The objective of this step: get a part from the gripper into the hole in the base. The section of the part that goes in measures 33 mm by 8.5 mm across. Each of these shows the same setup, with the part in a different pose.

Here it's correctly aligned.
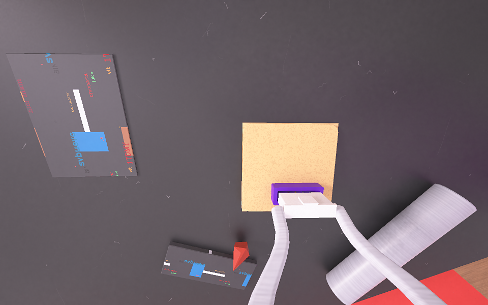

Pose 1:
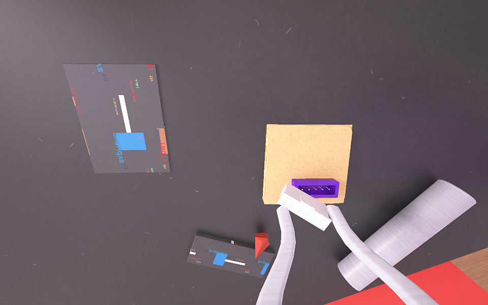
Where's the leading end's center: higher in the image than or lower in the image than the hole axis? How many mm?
Higher, 2.5 mm
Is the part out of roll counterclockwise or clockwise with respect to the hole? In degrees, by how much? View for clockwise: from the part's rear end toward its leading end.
Clockwise, 26 deg
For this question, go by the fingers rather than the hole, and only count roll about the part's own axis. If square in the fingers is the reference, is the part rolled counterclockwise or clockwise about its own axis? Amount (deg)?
Clockwise, 26 deg
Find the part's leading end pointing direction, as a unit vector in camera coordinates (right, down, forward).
[0.28, -0.21, 0.94]
